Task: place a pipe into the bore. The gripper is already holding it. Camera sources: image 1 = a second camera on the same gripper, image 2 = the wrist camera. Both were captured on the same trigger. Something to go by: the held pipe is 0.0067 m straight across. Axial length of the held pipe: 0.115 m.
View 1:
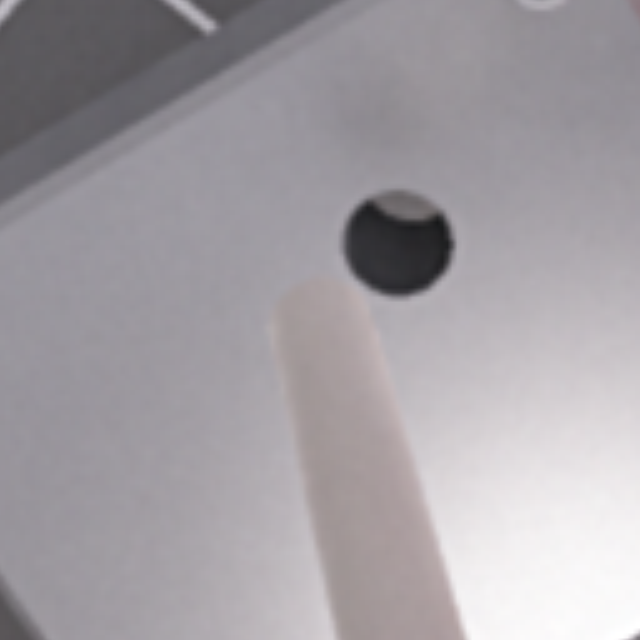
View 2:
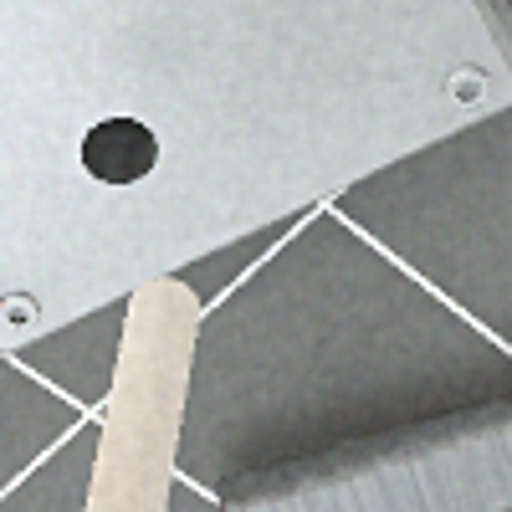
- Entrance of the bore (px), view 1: x=398, y=244
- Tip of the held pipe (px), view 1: x=320, y=327
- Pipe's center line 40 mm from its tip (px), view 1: x=383, y=567
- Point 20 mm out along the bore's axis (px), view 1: x=379, y=338
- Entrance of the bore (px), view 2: x=119, y=151
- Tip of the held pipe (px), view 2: x=165, y=307
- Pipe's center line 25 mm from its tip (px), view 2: x=133, y=472
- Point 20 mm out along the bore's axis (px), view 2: x=127, y=263
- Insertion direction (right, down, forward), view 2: [-0.02, -0.66, 0.75]
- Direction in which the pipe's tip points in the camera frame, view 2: [0.14, -0.65, 0.75]
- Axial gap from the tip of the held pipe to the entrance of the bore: 24.0 mm
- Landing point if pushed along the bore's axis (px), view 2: x=152, y=169
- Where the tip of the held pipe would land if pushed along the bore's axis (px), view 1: x=348, y=214
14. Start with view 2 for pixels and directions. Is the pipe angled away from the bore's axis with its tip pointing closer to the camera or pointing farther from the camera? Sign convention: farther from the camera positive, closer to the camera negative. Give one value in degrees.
1
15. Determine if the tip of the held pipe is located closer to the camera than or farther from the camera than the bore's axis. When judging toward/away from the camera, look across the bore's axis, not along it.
Farther
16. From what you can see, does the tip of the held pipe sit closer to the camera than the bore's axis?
No
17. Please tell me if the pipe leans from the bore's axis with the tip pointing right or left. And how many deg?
Right, 9 degrees
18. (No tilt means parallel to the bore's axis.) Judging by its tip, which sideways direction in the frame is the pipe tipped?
Right
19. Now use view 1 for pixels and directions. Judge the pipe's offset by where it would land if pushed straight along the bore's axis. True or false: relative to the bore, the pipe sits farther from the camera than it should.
False
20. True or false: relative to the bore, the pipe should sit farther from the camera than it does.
True
